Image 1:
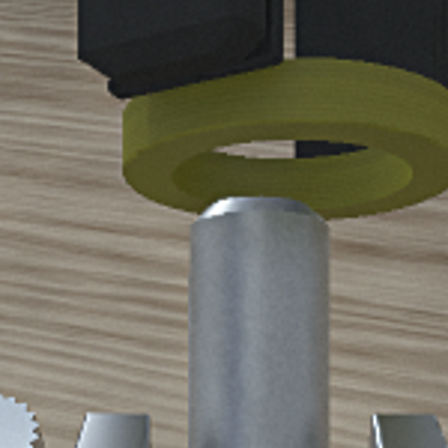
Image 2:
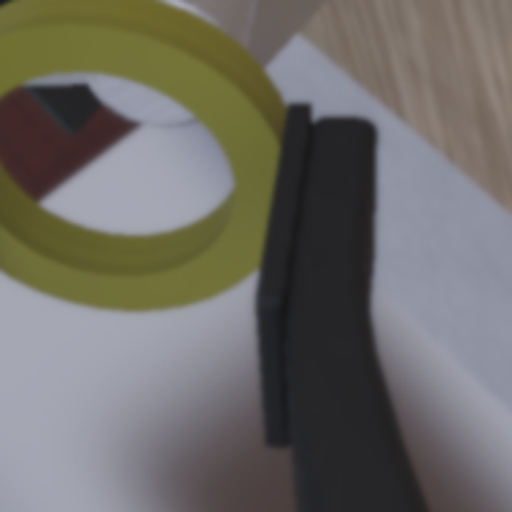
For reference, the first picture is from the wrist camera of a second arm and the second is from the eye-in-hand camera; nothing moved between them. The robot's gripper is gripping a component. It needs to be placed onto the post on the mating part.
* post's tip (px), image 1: (259, 210)
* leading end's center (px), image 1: (291, 178)
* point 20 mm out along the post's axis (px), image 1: (259, 27)
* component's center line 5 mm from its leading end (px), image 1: (291, 130)
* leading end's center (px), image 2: (113, 139)
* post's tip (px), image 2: (155, 77)
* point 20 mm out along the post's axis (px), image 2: (110, 231)
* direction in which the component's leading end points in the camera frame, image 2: [0.09, -0.71, 0.70]
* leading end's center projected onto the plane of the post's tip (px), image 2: (116, 129)
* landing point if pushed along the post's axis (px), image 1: (291, 192)
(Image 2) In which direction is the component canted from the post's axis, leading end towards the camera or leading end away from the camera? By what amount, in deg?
0°
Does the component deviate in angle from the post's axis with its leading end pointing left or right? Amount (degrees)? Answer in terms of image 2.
0°
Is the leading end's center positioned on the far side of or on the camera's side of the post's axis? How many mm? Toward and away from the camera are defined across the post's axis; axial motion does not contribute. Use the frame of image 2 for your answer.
far side, 7 mm
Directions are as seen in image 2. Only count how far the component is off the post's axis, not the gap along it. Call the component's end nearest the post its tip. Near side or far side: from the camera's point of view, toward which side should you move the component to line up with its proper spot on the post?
Near side
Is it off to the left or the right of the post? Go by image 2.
left
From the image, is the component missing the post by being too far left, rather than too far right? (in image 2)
Yes
